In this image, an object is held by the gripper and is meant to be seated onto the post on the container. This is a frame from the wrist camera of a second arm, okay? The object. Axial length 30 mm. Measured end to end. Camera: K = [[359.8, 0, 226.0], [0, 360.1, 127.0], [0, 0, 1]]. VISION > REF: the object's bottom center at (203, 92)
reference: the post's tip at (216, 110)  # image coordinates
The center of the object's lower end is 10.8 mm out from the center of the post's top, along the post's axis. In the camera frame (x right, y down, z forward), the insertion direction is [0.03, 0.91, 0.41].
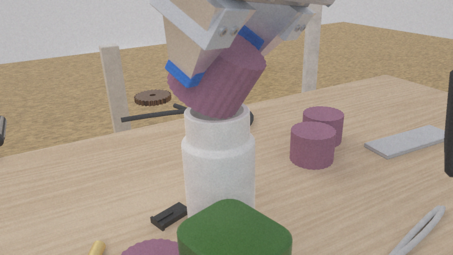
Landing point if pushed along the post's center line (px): (204, 111)
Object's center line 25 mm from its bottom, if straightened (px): (200, 44)
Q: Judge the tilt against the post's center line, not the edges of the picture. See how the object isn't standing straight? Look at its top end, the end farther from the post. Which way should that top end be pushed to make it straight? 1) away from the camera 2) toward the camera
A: 1
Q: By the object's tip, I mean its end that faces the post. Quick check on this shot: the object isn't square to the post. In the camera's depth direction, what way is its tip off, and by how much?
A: Away from the camera, 13°
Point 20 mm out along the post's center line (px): (215, 74)
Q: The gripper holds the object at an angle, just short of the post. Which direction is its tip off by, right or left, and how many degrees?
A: Left, 29 degrees
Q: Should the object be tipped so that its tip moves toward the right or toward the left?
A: Its tip should move toward the right.
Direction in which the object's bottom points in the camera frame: [-0.47, 0.72, 0.51]
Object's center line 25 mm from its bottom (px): (225, 53)
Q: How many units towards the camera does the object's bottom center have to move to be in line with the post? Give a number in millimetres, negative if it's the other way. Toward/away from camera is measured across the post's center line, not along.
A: -2
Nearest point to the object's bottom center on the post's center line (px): (216, 91)
